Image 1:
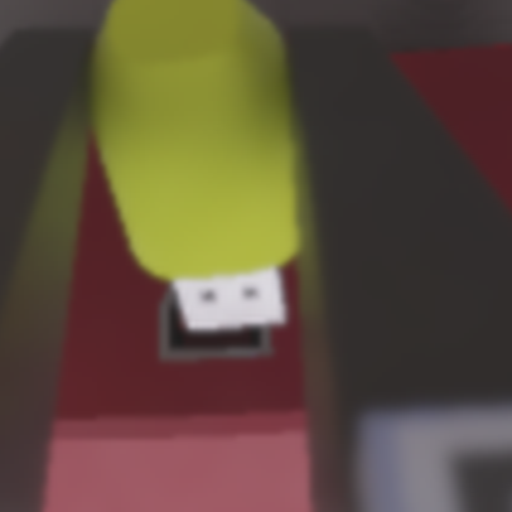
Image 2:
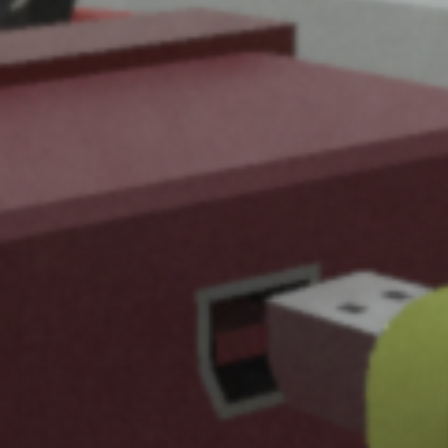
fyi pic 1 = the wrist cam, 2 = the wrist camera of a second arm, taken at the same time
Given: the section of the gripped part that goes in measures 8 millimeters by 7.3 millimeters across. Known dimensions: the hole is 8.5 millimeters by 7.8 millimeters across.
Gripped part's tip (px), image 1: (234,290)
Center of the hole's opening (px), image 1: (214,313)
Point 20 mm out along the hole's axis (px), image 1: (197,192)
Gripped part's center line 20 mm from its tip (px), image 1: (204,158)
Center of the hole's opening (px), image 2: (260,343)
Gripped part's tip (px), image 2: (315,339)
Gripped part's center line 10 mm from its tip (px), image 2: (424,375)
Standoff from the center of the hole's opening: 9.6 mm
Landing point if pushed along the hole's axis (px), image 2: (231,305)
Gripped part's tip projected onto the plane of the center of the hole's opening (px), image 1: (240,342)
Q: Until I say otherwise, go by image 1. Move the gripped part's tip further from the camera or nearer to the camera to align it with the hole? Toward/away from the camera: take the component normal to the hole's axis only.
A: Further
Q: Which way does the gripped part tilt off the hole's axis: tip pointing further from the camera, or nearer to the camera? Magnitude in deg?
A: Further, 1 degree
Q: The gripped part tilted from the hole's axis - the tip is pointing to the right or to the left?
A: Right
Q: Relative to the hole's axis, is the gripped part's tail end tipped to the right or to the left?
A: Left
